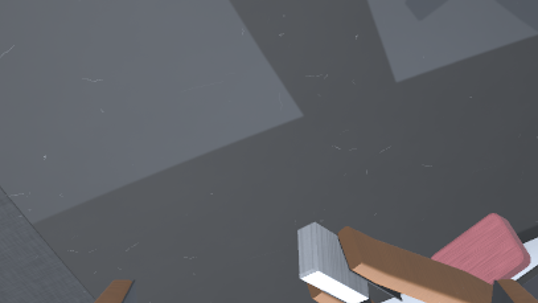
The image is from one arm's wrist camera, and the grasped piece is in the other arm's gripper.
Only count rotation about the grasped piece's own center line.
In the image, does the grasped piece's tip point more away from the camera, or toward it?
Toward
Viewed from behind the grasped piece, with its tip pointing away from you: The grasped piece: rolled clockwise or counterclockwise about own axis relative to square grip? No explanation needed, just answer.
Counterclockwise
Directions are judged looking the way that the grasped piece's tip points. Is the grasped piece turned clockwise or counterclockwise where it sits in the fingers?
Counterclockwise
